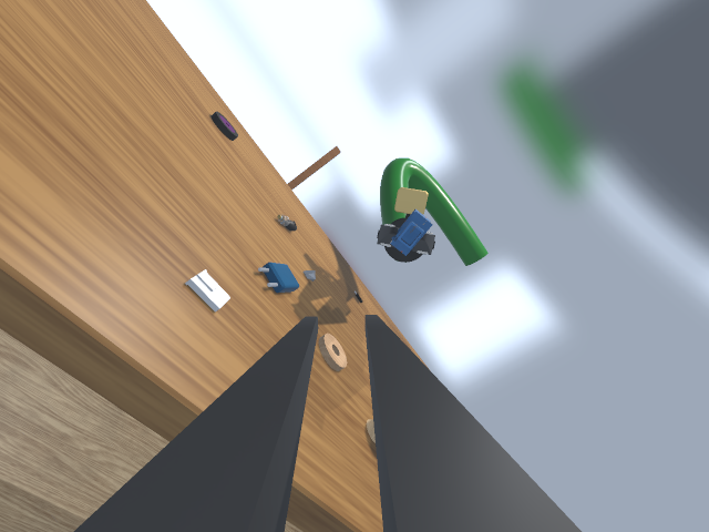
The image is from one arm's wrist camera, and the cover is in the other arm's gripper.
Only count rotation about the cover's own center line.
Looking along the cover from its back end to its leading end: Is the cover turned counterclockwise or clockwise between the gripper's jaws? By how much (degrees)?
counterclockwise, 27°
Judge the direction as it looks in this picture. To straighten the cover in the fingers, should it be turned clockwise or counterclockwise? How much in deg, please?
counterclockwise, 27°
